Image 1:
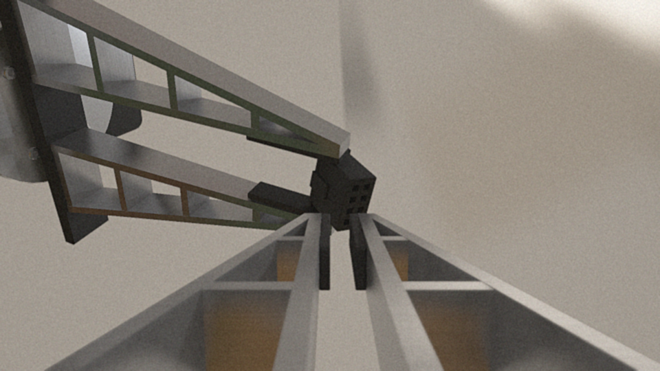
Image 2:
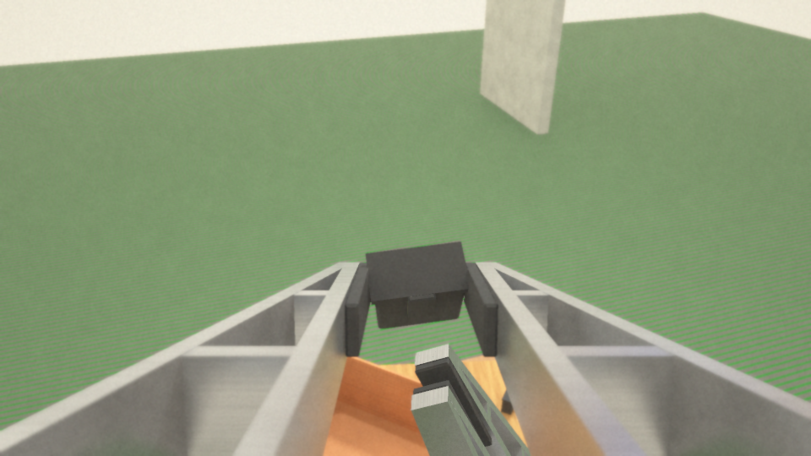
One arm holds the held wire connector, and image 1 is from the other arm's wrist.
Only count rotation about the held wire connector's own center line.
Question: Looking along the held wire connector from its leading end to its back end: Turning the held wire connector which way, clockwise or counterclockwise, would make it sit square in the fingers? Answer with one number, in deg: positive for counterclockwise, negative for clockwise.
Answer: 8
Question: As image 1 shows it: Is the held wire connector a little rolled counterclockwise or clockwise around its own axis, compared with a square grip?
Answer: Clockwise
